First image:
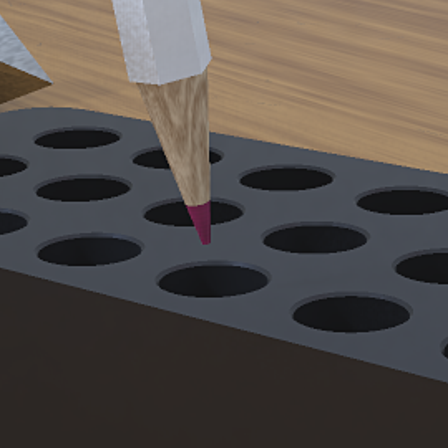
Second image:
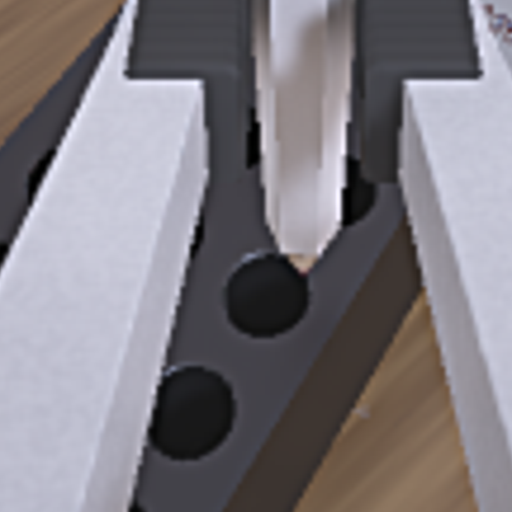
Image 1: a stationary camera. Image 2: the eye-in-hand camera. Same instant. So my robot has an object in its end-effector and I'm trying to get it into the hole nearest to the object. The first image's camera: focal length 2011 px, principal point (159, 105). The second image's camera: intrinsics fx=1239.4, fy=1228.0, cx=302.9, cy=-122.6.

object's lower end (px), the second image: (303, 271)
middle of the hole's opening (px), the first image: (213, 278)
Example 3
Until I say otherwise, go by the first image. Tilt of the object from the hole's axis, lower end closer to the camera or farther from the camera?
farther
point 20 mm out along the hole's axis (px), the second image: (249, 237)
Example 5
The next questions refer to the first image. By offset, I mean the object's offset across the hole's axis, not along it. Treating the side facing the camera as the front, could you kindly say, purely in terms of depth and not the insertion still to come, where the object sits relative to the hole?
In front of it
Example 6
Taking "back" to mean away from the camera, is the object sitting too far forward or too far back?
too far forward
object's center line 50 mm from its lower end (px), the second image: (303, 152)
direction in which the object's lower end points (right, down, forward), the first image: [0.19, 0.93, 0.31]
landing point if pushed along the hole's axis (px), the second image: (307, 290)
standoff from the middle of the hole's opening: 7 mm
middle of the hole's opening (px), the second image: (266, 293)
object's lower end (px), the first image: (206, 243)
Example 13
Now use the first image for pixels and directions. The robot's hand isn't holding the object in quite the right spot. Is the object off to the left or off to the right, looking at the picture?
It's off to the left.
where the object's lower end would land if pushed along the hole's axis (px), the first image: (207, 295)
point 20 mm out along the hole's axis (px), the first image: (208, 128)
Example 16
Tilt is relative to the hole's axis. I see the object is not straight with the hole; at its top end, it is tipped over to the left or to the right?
It is tipped to the left.
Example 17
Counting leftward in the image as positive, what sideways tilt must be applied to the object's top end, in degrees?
-9°
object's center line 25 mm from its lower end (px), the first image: (167, 54)
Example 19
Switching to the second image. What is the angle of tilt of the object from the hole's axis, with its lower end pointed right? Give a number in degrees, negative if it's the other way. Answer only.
-4
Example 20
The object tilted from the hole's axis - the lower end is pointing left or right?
left
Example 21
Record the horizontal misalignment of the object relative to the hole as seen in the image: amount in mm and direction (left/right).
7 mm right
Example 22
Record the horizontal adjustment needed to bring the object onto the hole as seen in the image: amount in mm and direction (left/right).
7 mm left
